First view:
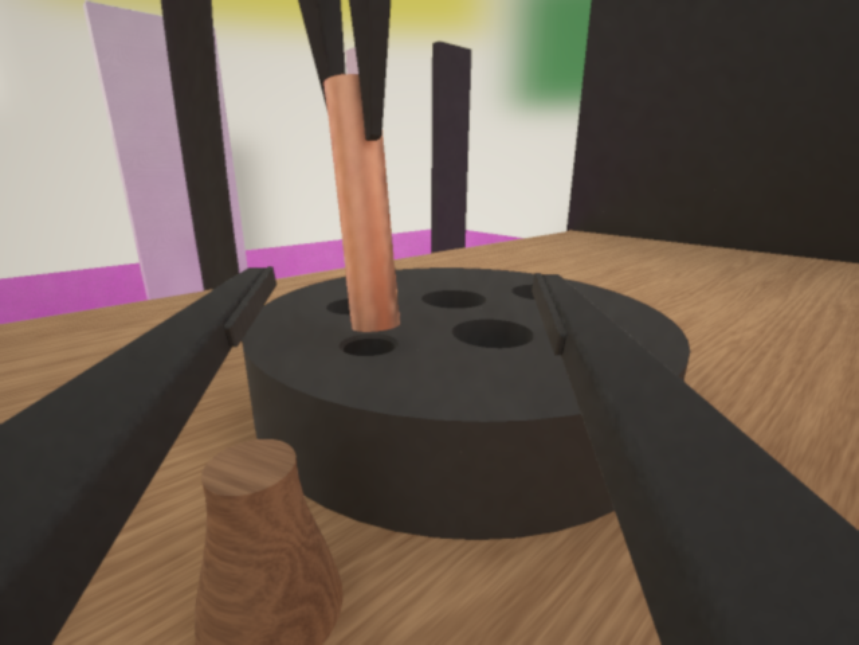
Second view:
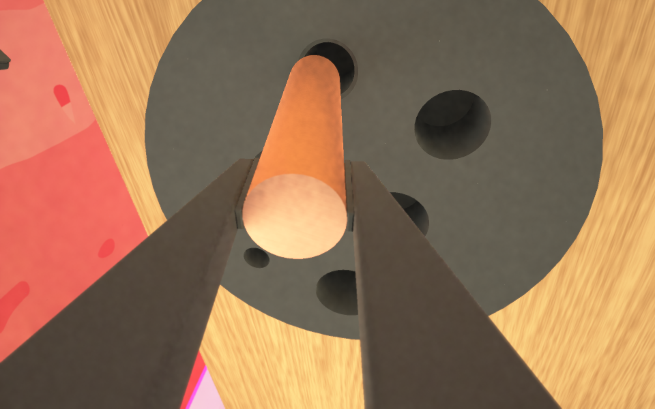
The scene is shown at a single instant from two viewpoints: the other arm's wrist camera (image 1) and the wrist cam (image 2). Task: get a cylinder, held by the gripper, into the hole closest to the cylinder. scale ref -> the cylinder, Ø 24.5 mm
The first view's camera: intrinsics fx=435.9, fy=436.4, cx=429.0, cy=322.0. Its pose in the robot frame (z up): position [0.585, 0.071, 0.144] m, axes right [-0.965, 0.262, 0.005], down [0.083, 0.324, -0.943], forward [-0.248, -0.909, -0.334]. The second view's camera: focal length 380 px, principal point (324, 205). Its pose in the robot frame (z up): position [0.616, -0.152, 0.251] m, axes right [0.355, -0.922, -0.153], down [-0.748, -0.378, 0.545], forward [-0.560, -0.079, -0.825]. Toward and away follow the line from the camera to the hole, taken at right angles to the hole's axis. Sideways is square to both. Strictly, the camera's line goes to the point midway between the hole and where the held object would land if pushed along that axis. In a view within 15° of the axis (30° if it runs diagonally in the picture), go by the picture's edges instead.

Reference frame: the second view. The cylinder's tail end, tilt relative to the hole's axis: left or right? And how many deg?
right, 7 deg

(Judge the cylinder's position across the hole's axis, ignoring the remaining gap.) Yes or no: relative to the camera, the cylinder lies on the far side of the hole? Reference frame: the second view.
Yes

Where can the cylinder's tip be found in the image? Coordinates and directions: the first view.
(376, 325)

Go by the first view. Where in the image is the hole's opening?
(369, 344)

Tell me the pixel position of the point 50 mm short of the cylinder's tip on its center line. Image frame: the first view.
(366, 225)

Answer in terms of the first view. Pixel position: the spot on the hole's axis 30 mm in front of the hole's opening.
(366, 289)

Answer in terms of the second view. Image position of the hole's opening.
(327, 71)

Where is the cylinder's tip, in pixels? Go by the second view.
(314, 81)

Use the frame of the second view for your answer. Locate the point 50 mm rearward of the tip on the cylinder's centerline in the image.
(309, 119)

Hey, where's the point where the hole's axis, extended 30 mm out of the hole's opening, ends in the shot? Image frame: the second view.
(317, 89)

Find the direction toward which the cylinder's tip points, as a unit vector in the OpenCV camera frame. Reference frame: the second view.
[0.02, -0.56, 0.83]

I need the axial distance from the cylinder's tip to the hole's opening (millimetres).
11.4 mm

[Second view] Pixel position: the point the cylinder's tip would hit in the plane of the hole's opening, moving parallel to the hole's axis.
(318, 75)

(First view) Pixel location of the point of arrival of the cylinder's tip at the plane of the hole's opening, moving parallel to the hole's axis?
(376, 346)

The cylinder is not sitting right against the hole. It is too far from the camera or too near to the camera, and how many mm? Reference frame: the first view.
Too near to the camera, by 3.0 mm.

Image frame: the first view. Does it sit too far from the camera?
No.
